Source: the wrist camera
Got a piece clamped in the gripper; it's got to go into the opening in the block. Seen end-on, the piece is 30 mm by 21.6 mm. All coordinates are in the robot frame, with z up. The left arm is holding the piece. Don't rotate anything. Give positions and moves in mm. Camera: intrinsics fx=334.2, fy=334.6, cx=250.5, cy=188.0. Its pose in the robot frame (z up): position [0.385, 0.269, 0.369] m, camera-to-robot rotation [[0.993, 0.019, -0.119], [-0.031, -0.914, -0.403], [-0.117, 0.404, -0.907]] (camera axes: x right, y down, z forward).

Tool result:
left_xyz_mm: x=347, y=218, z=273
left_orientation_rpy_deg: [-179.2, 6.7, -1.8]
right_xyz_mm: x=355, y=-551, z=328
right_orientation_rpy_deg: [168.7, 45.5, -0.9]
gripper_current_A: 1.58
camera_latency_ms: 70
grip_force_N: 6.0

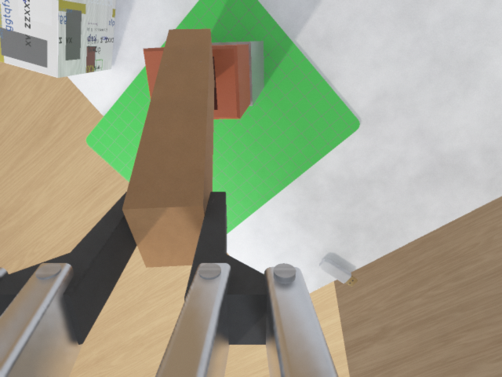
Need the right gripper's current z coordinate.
328
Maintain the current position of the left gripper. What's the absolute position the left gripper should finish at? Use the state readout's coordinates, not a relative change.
x=347, y=218, z=273
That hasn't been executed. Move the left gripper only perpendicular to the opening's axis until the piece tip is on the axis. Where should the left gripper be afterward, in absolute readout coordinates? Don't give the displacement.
x=346, y=202, z=273
